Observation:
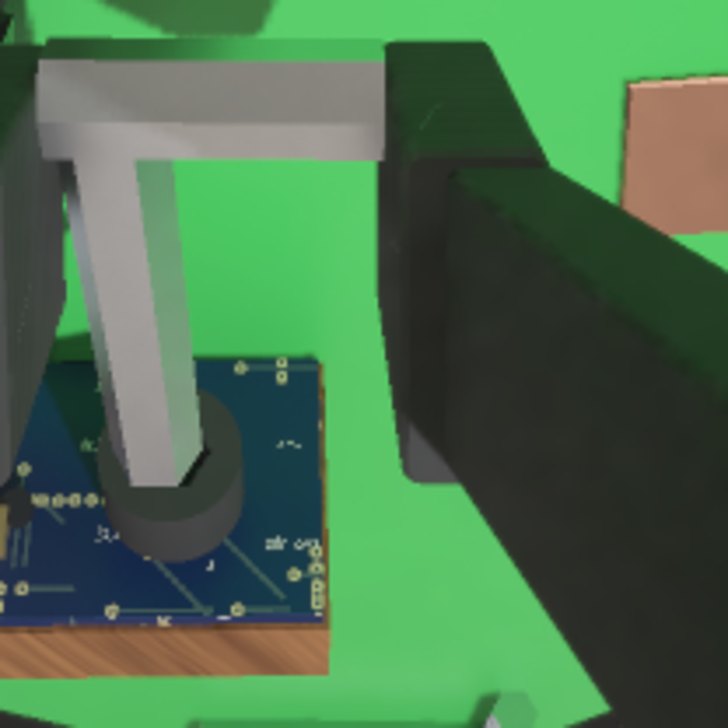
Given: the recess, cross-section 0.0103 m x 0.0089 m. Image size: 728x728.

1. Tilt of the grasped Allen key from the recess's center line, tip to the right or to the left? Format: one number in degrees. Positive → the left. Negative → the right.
0
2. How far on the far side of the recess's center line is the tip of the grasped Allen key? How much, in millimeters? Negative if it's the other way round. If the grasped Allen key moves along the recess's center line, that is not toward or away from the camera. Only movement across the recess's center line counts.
-16
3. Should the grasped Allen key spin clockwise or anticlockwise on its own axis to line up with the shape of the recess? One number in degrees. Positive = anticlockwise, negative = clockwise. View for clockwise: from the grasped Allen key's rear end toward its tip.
1
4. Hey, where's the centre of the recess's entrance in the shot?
(169, 451)
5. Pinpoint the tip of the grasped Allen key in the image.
(157, 450)
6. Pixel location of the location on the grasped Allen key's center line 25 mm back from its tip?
(140, 334)
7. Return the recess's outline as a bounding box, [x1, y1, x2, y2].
[131, 418, 207, 484]
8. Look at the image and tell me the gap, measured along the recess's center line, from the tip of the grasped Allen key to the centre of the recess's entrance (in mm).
34
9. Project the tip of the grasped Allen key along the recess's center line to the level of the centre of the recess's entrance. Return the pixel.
(174, 576)
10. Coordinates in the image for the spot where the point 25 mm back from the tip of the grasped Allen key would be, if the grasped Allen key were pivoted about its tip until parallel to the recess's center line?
(141, 334)
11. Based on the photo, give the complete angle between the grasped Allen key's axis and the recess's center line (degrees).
0
